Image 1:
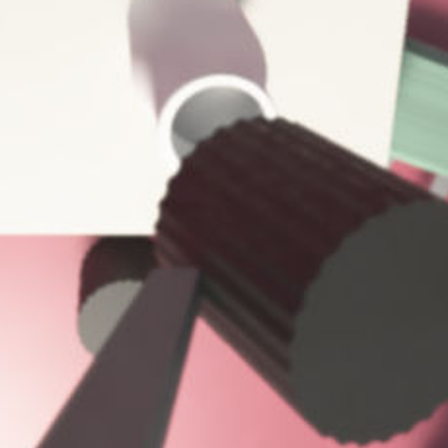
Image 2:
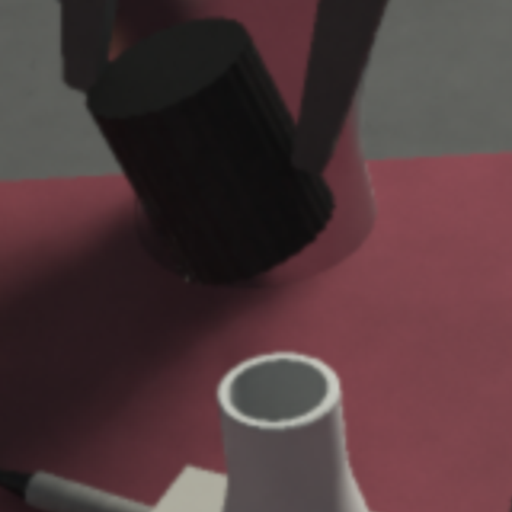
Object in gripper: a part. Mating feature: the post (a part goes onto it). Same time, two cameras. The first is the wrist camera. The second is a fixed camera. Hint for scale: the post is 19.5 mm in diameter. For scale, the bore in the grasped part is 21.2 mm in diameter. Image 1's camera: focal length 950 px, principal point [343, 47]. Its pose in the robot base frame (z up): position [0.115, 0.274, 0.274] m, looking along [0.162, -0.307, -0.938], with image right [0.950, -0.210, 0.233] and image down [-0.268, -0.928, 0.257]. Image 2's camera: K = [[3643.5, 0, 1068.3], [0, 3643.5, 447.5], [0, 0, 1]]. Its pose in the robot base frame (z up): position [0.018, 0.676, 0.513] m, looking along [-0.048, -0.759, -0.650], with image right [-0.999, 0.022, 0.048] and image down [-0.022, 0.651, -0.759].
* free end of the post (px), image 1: [219, 132]
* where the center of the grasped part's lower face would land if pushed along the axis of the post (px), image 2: [275, 391]
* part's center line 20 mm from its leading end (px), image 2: [200, 129]
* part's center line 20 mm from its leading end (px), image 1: [337, 277]
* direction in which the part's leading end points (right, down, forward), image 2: [0.30, 0.76, 0.57]
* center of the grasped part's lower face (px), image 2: [256, 233]
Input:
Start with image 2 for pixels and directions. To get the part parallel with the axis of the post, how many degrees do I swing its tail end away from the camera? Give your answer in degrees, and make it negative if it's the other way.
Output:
-8
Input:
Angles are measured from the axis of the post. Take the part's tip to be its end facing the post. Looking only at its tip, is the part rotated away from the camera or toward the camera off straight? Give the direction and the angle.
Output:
Toward the camera, 8°
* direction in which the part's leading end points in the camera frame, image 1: [-0.56, -0.21, 0.80]
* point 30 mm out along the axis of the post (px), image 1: [245, 210]
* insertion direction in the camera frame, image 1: [-0.23, -0.26, 0.94]
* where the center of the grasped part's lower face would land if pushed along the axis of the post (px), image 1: [221, 129]
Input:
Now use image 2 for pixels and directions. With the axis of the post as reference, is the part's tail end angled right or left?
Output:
left
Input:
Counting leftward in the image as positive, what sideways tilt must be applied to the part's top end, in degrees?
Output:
-19°
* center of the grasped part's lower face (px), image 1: [250, 214]
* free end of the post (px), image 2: [278, 390]
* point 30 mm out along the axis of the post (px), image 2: [260, 242]
